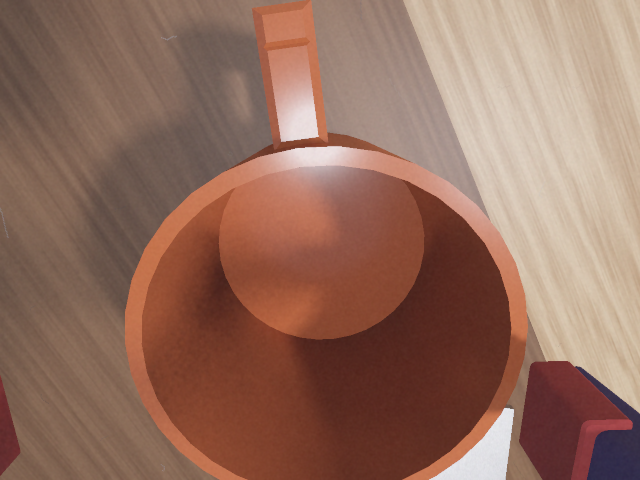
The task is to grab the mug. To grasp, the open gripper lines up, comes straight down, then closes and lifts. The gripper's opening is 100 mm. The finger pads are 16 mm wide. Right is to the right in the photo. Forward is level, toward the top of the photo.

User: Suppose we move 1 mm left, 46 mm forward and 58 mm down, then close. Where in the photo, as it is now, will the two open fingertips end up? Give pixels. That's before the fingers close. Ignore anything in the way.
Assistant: [115, 150] and [448, 145]

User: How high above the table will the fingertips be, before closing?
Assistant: 29 mm

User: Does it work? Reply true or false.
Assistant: true
